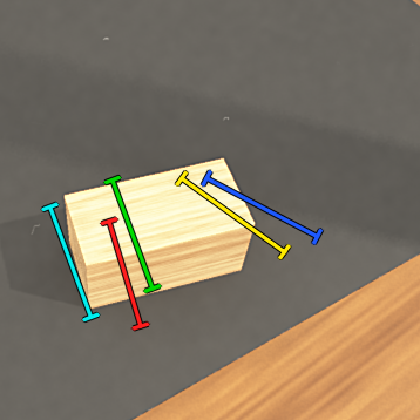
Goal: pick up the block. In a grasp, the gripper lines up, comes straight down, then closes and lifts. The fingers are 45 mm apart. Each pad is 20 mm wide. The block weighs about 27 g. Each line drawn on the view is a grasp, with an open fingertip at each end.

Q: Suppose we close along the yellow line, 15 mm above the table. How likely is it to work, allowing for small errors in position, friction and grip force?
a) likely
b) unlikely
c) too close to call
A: b
